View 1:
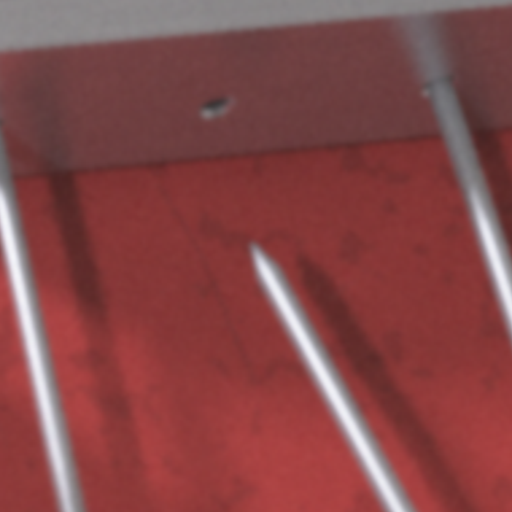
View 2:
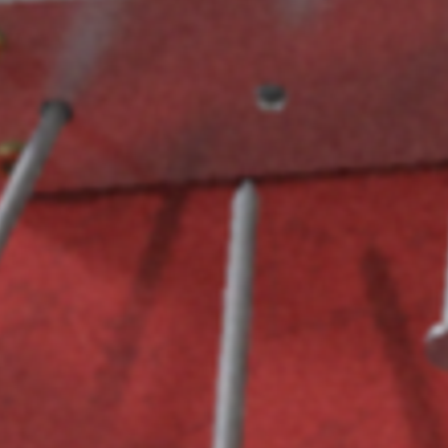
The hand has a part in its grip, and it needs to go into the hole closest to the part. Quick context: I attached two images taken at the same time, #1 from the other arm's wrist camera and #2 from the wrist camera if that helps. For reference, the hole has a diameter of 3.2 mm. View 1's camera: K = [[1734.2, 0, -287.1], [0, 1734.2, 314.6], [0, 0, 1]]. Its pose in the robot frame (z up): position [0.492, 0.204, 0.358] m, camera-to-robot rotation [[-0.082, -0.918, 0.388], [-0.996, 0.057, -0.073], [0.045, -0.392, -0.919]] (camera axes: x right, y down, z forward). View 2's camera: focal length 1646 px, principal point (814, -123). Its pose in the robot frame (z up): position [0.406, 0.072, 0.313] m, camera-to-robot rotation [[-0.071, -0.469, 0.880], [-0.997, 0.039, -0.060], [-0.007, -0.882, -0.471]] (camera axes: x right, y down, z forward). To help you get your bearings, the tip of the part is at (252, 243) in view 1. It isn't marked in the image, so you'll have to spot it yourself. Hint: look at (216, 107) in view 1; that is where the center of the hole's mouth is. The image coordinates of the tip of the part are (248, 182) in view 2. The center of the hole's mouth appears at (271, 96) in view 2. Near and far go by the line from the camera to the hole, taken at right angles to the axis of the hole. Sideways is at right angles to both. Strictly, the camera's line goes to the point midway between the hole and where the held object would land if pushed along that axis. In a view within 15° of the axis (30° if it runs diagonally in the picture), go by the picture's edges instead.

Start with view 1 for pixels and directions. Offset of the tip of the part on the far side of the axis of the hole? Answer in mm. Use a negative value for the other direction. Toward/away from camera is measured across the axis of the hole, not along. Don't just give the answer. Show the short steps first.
View 1: tip at (252, 243), hole at (216, 107)
View 2: tip at (248, 182), hole at (271, 96)
Let g be the gap along the axis, d the offset away from view 1's camera, and s the offset to the right in view 1
s ≈ -0.3 mm
In view 1 it looks 15.6 mm out along the axis: 0.9 g + 0.43 d = 15.6
In view 2 it looks 0.2 mm across the axis (right is positive): 0.72 d + 0.69 s = 0.2
Solving: g = 17.1 mm, d = 0.6 mm
=> +0.6
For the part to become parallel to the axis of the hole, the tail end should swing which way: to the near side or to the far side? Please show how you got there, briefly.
If it were straight, the part would be seen about 69° from end-on
It's seen about 66° from end-on
Its tail end leans 69 - 66 = 3° to the near side, so its tip points to the far side
=> far side
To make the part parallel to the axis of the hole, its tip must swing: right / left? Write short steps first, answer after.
Tip at (252, 243)
30 mm back along its center line: (382, 478)
If it were straight, that would be at (324, 502)
The difference has a component of 62.0 px right
At about 10.21 px/mm, that's 62.0 / 10.21 = 6.1 mm
Its tail end leans asin(6.1 / 30) = 12° that way, so its tip points left
=> right
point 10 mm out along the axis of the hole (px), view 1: (238, 185)
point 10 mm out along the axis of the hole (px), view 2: (257, 143)
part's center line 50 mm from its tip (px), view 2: (228, 445)
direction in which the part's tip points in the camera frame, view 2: [-0.27, -0.32, 0.91]
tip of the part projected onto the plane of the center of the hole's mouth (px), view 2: (271, 100)
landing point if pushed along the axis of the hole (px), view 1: (215, 110)
